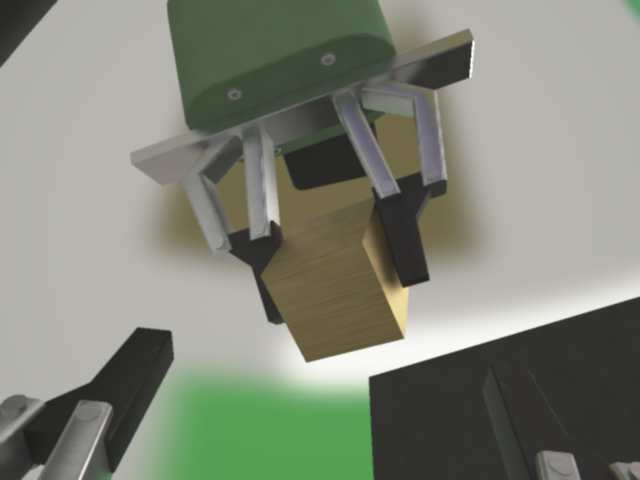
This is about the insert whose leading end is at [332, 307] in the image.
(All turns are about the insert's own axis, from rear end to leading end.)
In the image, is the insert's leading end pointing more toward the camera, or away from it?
toward

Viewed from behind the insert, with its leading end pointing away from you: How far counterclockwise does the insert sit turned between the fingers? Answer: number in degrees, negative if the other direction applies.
-5

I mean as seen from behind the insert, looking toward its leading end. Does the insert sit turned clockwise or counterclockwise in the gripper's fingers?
clockwise

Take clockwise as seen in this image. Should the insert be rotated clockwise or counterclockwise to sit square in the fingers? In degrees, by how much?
clockwise, 5°
